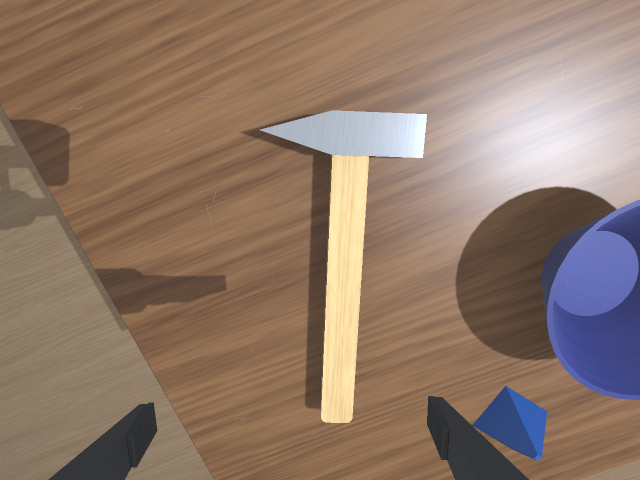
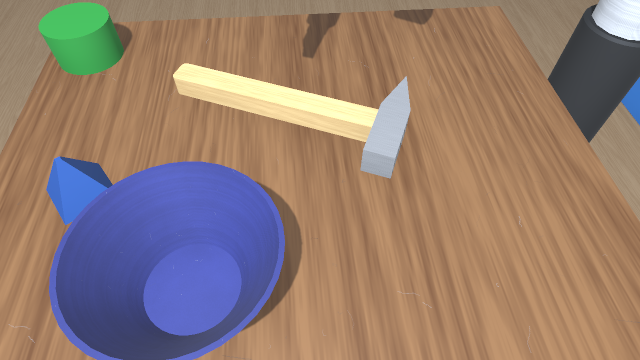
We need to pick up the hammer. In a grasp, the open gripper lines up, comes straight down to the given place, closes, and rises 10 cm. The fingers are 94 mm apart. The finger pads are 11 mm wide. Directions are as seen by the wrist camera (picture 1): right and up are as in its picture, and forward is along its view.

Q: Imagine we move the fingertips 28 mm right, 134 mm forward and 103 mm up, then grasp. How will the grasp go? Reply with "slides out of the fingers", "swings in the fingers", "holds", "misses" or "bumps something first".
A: holds

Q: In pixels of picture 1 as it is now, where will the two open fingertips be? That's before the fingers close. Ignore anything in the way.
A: (278, 178) and (414, 176)

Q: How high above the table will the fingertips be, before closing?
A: 13 mm

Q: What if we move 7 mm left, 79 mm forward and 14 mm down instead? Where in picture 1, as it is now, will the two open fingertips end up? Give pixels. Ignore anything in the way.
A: (204, 376) and (375, 372)

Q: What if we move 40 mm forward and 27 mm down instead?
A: (193, 435) and (402, 430)

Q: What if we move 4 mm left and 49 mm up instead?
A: (145, 275) and (416, 270)

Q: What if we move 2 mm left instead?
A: (150, 416) and (421, 409)

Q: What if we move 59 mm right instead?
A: (327, 416) and (598, 409)

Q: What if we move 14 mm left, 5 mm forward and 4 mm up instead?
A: (123, 399) and (385, 393)

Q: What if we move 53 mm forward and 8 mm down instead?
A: (202, 383) and (396, 379)

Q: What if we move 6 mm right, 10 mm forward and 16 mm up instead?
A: (183, 361) and (434, 355)
